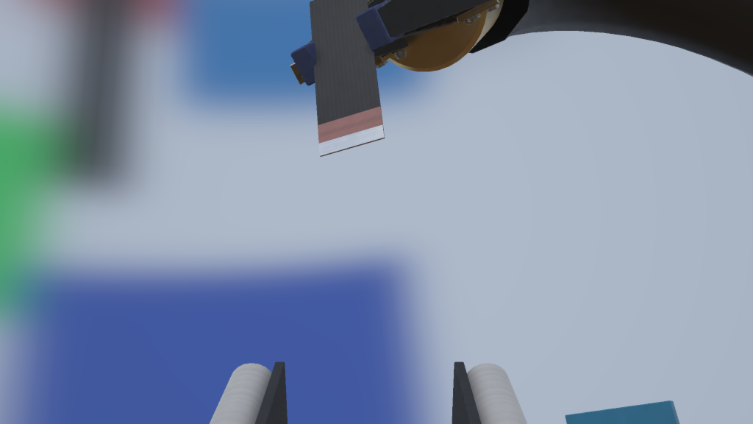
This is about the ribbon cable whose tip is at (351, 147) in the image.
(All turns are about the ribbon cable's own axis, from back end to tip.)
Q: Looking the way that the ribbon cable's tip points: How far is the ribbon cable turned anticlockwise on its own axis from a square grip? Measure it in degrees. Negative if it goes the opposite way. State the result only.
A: +13
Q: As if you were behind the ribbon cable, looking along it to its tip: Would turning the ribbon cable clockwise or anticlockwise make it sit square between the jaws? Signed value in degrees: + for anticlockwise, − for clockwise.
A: -13
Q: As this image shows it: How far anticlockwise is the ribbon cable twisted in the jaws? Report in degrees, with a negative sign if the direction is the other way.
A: -13
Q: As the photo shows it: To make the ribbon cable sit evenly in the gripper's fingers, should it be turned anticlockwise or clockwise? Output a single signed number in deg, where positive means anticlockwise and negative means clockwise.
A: +13
